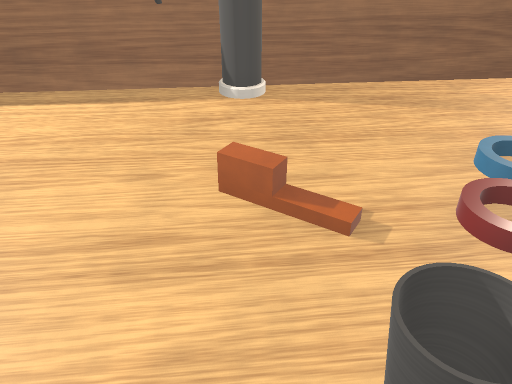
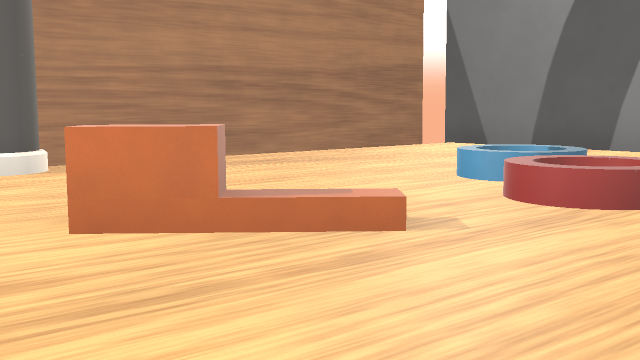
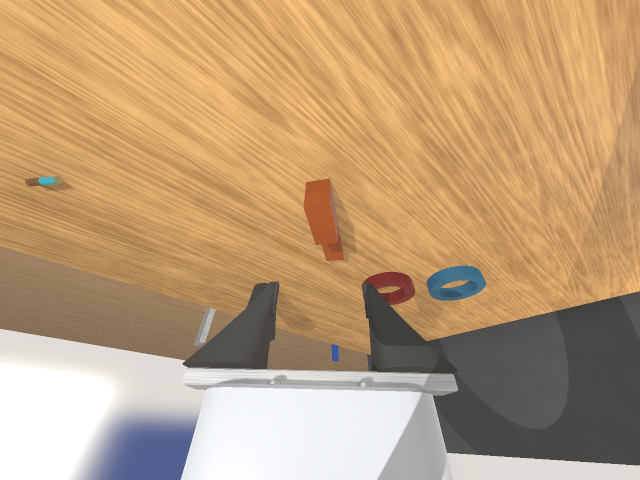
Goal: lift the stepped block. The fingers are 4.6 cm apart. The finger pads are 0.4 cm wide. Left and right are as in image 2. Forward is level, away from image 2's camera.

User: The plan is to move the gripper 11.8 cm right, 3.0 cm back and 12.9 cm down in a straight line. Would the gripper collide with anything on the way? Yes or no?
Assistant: No
